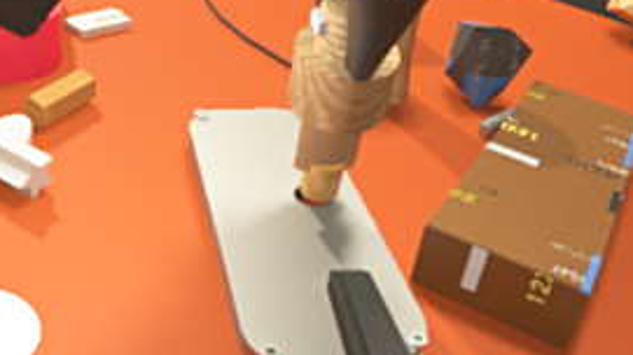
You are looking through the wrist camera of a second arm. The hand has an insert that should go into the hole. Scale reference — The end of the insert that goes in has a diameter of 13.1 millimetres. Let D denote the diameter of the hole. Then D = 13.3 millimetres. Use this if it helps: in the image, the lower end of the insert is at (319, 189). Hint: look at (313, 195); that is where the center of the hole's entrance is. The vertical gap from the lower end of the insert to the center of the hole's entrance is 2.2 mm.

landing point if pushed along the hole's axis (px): (318, 194)
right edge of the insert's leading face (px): (337, 192)
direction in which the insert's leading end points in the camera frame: [0.01, 0.75, 0.67]
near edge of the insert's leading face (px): (316, 202)

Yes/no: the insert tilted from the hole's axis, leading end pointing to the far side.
yes

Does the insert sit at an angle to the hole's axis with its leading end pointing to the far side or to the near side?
far side

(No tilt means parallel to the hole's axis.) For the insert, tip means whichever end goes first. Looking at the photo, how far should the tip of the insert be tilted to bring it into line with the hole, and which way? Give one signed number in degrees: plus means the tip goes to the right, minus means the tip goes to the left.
2°

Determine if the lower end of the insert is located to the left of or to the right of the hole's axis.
right

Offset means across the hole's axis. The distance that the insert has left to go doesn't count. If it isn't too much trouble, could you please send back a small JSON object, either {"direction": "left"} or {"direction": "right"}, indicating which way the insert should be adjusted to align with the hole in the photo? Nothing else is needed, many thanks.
{"direction": "left"}
